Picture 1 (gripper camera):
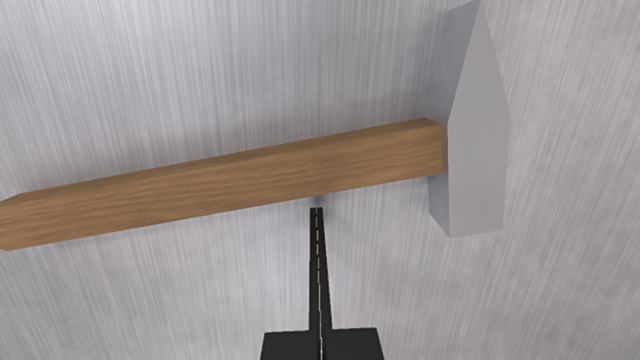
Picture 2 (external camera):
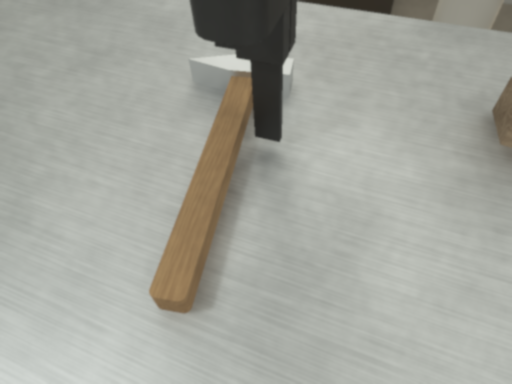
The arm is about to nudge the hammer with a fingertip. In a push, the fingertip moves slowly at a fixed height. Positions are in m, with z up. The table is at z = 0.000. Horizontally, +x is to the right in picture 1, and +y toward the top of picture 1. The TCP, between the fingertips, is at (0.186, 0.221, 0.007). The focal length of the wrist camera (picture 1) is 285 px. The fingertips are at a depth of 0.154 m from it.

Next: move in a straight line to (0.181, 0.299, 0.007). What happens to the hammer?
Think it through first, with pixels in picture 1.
The push goes from (316, 224) to (303, 70).
In picture 1, it goes mostly up.
The center of mass is at (430, 152). Projected to the push's height, it's at (425, 149).
The push's line passes left of the center of mass.
Pushing up, left of the center of mass, turns it clockwise.
Answer: It slides, and turns clockwise by about 45° (seen from above).
